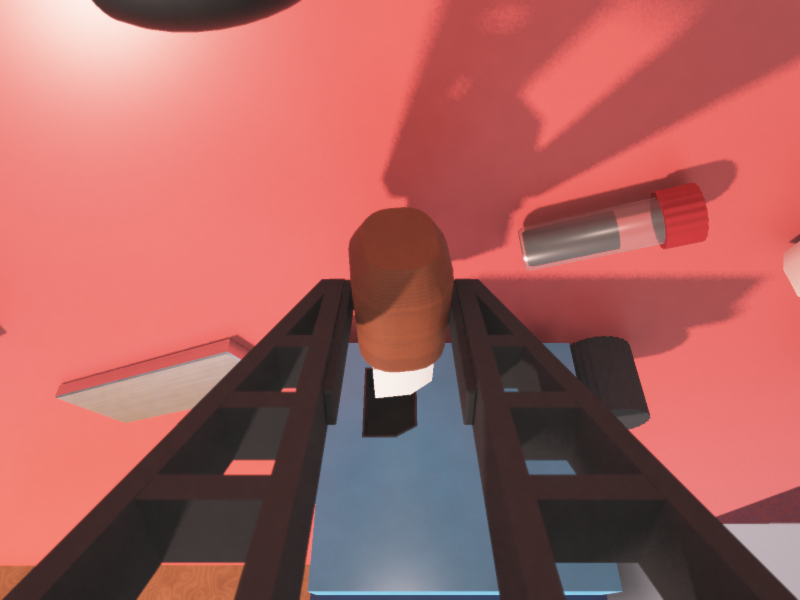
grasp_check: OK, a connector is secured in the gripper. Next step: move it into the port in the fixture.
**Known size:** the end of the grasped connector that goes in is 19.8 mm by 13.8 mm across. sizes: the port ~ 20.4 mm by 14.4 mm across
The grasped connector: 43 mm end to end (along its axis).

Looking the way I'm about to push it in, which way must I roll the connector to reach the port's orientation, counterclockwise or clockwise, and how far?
Clockwise, 7°.
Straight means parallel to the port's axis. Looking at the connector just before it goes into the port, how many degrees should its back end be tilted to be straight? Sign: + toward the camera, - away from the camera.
+4°
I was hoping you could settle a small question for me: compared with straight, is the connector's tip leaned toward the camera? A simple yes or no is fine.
Yes
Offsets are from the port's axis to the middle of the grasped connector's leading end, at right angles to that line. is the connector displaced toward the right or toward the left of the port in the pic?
toward the right
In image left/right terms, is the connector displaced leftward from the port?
No
